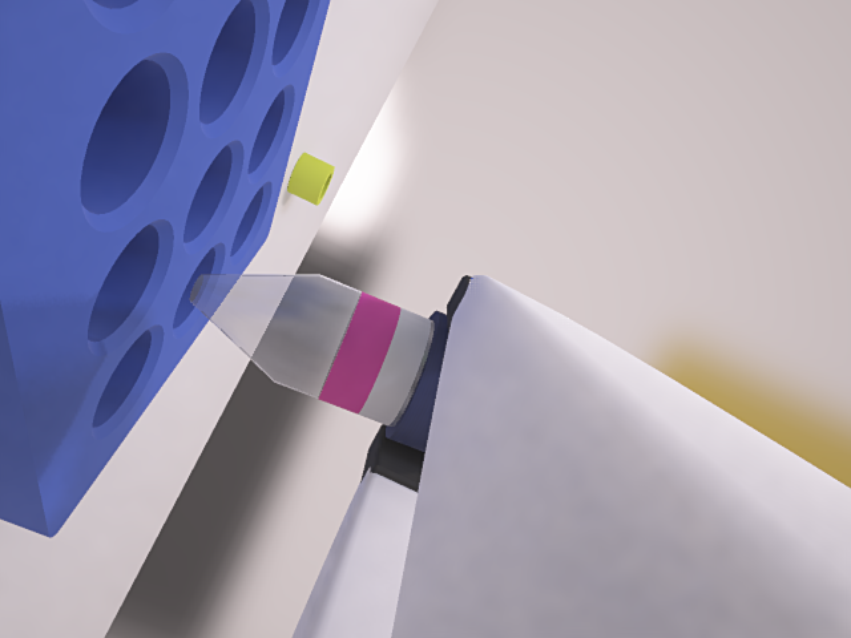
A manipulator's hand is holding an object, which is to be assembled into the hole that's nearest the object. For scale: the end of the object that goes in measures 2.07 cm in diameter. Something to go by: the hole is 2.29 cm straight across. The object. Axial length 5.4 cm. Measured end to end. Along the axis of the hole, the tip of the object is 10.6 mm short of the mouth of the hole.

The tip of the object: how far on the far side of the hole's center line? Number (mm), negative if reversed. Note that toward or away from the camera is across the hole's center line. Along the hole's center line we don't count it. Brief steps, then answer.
Tip at (196, 287), hole at (134, 287)
Gap along the axis ≈ 10.6 mm
Pushed straight in, it lands at (137, 261)
Its miss has a component of 8.9 px towards the camera
Scale that way ≈ 2.05 px/mm
Offset = 8.9 / 2.05 = 4.3 mm
Answer: -4.3
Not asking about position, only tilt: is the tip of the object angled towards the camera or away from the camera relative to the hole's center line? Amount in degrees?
Towards, 1 degree
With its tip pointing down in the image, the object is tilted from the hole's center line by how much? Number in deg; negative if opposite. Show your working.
Tip at (196, 287)
30 mm back along its center line: (357, 351)
If it were straight, that would be at (354, 357)
The difference has a component of 6.7 px up in the image
At about 5.56 px/mm, that's 6.7 / 5.56 = 1.2 mm
Its back end leans asin(1.2 / 30) = 2° that way, so its tip points down in the image
Answer: 2
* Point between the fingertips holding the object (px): (437, 378)
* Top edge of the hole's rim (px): (163, 230)
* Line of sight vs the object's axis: 77 degrees
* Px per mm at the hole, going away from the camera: 2.0
